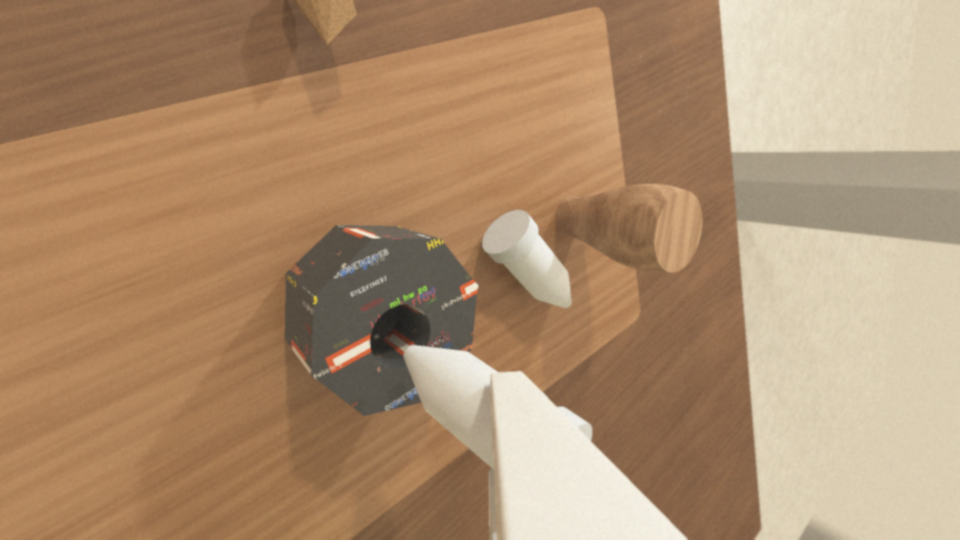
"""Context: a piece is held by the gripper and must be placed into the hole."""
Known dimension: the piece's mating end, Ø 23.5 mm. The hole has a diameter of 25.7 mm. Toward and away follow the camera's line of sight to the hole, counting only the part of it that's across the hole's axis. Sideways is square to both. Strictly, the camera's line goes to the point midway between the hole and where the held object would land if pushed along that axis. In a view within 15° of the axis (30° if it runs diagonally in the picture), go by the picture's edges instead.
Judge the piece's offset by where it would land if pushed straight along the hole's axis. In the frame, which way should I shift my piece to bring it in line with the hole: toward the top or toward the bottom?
top

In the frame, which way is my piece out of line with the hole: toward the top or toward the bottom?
bottom

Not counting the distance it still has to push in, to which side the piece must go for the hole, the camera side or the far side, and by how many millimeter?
To the far side, 0.7 mm.

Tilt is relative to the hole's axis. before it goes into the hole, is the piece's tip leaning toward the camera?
yes
